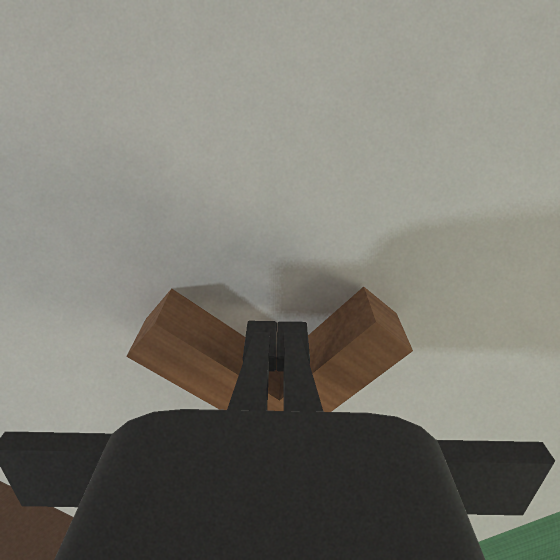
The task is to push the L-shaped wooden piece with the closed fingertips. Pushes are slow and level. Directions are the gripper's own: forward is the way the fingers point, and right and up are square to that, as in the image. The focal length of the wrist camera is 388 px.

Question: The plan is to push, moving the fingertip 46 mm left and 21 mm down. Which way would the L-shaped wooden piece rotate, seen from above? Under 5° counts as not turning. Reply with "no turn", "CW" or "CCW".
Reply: CCW

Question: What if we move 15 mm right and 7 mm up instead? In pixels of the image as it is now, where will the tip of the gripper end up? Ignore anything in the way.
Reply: [317, 313]

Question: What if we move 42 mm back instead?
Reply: [275, 415]
